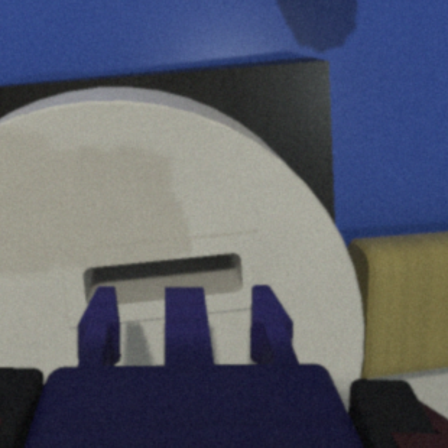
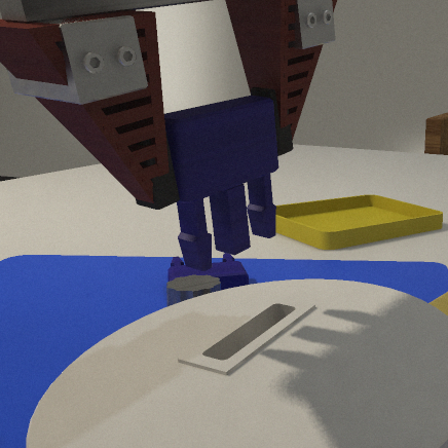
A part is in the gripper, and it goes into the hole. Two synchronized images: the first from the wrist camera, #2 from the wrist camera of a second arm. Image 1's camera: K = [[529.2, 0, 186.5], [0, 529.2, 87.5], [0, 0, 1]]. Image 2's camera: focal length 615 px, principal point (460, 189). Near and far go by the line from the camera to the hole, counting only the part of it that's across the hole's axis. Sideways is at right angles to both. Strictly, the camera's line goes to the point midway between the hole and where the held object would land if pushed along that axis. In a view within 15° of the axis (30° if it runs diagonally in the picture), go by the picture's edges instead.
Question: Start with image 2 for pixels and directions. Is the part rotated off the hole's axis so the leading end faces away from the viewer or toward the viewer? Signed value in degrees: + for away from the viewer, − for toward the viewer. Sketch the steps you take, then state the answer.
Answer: If it were straight, the part would be seen about 69° from end-on
It's seen about 66° from end-on
Its tail end leans 69 - 66 = 3° toward the viewer, so its leading end points away from the viewer
=> 3
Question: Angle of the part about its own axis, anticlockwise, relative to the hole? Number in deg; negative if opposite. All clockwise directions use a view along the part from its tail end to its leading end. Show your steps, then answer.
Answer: Across its leading end, its midline runs from (194, 268) to (267, 232)
Matched to the hole, that would run from (197, 269) to (264, 232)
So it's rolled about 5° clockwise
=> -5
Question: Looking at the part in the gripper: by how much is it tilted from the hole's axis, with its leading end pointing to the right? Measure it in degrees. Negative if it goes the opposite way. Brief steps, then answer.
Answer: Leading end at (233, 249)
30 mm back along its center line: (223, 159)
If it were straight, that would be at (223, 157)
The difference has a component of 0.7 px to the left
At about 3.53 px/mm, that's 0.7 / 3.53 = 0.2 mm
Its tail end leans asin(0.2 / 30) = 0° that way
=> 0
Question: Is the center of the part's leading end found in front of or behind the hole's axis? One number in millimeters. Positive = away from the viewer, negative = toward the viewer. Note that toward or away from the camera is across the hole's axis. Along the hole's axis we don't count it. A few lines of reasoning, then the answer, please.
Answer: Image 2: leading end at (233, 249), hole at (252, 329)
Image 1: leading end at (183, 306), hole at (163, 280)
Let g be the gap along the axis, d the offset away from image 2's camera, and s the offset to the right in image 2
s ≈ -3.2 mm
In image 2 it looks 25.6 mm out along the axis: 0.88 g + 0.47 d = 25.6
In image 1 it looks 4.7 mm out along the axis: 0.45 g - 0.62 d + 0.64 s = 4.7
Solving: g = 25.2 mm, d = 7.4 mm
=> 7.4
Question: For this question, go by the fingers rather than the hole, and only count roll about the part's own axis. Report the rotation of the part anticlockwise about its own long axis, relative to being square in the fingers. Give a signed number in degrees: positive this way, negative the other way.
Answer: 0
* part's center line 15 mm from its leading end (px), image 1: (187, 362)
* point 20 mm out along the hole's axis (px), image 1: (166, 331)
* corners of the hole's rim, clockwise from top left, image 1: (82, 268), (240, 252), (243, 291), (86, 308)
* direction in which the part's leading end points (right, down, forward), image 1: [-0.04, -0.15, 0.99]
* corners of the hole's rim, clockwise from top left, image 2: (199, 354), (275, 302), (298, 307), (224, 361)
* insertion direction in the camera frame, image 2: [-0.01, 0.96, 0.29]
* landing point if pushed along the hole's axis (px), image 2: (240, 320)
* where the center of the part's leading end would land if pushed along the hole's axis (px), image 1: (176, 247)
